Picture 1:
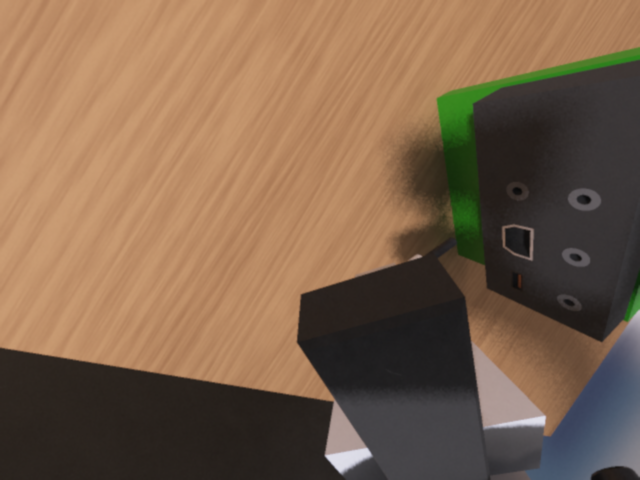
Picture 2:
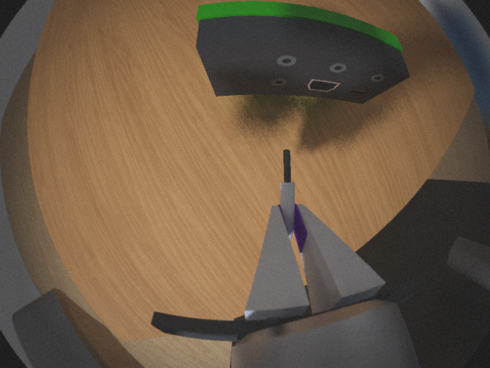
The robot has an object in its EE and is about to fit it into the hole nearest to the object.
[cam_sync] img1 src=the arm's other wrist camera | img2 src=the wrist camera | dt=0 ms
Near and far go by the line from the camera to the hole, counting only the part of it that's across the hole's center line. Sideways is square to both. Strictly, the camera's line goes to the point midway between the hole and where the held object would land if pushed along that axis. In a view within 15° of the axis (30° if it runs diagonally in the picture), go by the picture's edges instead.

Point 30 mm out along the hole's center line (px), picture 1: (472, 223)
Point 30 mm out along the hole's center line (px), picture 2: (282, 129)
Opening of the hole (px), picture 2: (278, 82)
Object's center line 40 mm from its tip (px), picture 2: (287, 221)
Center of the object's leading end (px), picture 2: (286, 149)
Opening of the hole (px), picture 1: (517, 191)
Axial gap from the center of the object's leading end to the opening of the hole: 42.0 mm
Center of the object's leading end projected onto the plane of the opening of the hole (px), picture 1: (518, 193)
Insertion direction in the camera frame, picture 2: [-0.03, -1.00, -0.06]
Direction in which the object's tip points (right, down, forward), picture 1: [0.83, -0.51, 0.24]
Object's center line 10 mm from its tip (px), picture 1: (436, 252)

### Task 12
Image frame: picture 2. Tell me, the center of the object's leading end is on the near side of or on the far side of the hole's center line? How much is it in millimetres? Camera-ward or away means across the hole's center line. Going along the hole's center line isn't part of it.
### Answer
0.0 mm
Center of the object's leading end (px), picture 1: (453, 240)
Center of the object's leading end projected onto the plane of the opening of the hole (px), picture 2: (281, 82)
